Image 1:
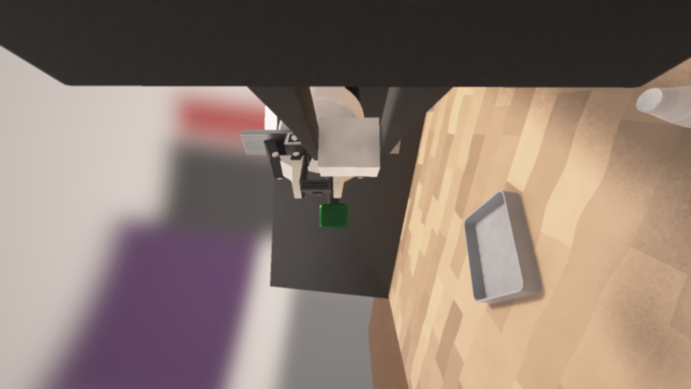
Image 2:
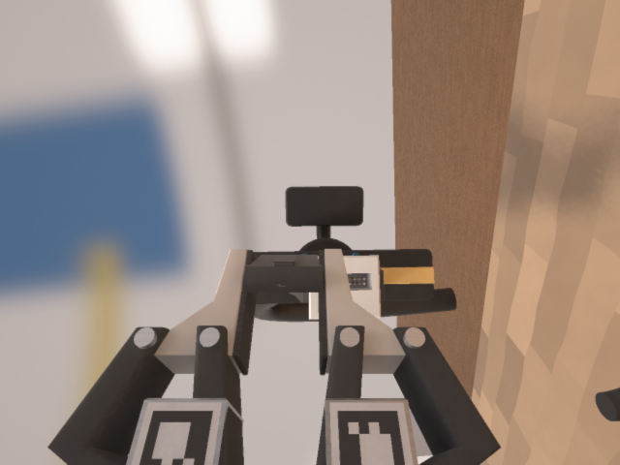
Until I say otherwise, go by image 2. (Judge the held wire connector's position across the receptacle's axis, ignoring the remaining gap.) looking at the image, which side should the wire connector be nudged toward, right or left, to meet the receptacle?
right

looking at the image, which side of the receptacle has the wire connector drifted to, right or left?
left

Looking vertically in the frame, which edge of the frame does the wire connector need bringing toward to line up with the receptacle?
The bottom edge

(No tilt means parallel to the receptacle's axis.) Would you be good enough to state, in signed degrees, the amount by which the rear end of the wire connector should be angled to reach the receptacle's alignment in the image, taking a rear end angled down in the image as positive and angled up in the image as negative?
-8°
